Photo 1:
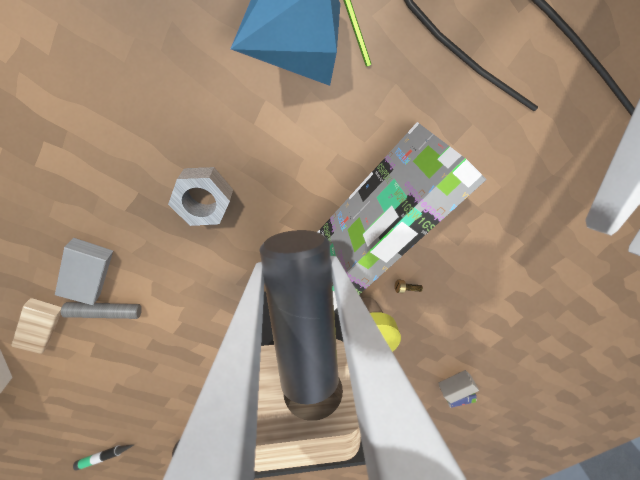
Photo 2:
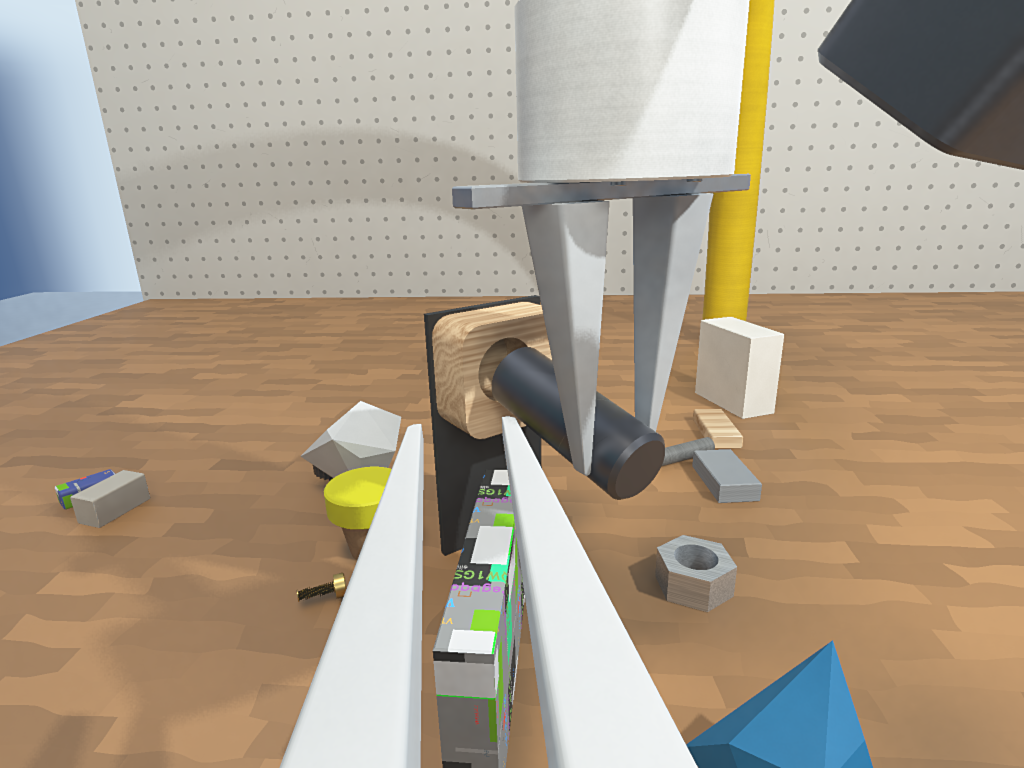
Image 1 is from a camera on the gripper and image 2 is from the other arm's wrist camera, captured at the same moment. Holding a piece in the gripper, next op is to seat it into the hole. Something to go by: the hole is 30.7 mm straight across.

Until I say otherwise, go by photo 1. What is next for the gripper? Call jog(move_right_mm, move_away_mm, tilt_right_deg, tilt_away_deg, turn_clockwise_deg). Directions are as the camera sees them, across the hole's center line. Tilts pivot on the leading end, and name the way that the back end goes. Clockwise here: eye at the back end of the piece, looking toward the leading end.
jog(1.2, -0.9, 1, -13, 0)

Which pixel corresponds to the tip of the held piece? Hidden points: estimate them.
[310, 382]

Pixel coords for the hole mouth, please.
[313, 390]

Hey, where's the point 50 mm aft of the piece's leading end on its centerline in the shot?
[300, 298]

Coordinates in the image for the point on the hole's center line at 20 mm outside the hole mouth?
[311, 367]

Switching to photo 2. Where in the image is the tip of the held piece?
[515, 374]

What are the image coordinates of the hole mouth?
[506, 370]

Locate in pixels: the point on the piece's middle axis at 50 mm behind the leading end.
[589, 430]

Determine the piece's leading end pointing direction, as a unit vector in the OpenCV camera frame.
[-0.58, -0.46, 0.67]

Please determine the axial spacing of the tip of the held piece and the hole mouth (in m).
0.0054 m

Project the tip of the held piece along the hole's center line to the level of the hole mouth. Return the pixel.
[508, 371]

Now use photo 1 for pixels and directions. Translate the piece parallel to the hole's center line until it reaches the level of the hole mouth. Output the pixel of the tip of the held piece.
[310, 388]

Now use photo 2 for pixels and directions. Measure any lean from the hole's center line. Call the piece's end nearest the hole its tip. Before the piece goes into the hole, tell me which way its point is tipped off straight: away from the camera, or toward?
Toward
